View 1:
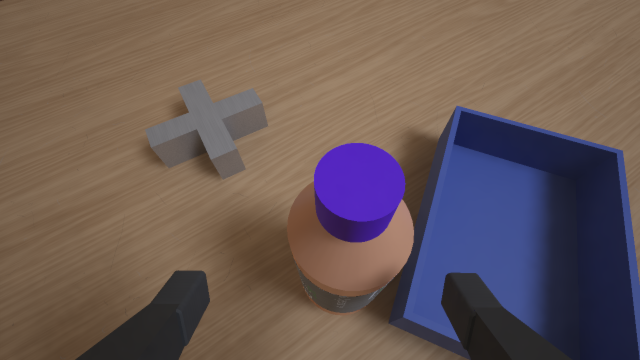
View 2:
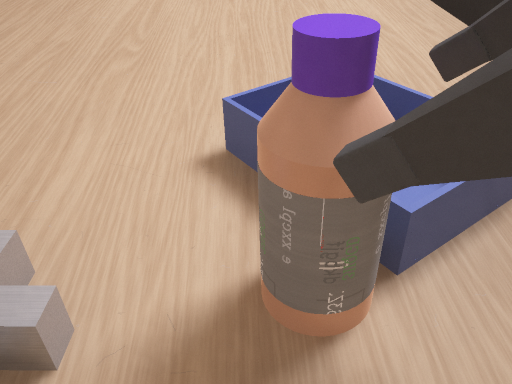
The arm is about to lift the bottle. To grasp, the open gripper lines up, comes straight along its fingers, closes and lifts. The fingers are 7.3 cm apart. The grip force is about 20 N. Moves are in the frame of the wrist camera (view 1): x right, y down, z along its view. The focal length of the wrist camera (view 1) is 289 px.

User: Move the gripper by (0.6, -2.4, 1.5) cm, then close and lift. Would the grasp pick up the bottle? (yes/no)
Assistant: yes

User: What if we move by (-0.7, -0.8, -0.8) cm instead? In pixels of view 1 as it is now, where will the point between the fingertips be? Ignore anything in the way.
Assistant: (299, 271)

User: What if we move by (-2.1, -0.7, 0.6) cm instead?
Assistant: (262, 259)

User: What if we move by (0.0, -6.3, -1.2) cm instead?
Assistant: (325, 70)

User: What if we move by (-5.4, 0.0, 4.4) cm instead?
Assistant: (207, 252)

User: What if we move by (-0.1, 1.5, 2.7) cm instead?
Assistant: (321, 299)

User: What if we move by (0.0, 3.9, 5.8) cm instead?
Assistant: (322, 322)
